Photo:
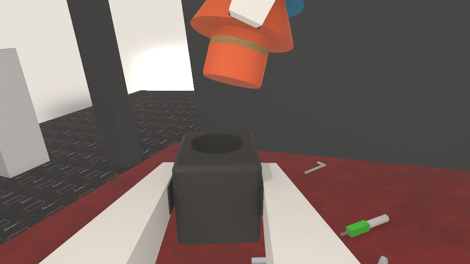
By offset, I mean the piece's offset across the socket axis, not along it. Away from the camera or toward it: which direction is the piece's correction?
Away from the camera.

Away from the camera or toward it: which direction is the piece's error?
Toward the camera.

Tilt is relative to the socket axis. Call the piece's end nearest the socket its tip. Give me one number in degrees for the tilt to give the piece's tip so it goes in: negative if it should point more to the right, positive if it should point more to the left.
-14°

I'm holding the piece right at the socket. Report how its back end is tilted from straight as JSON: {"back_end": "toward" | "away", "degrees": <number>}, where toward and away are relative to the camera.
{"back_end": "away", "degrees": 17}

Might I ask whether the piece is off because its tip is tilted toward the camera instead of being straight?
Yes

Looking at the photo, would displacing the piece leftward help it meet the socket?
Yes

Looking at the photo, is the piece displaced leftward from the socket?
No
